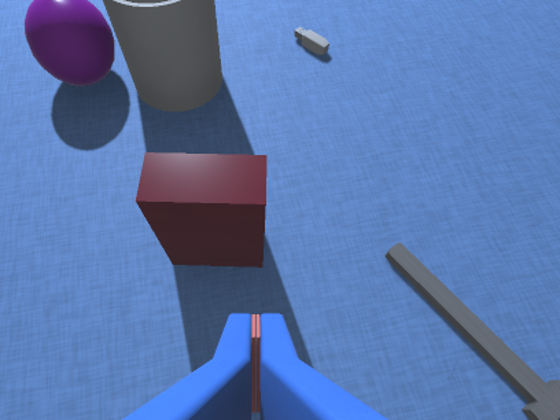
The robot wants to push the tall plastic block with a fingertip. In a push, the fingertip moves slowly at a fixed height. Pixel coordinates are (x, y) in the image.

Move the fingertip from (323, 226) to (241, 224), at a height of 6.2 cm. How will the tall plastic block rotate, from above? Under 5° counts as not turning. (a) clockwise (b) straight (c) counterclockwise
a
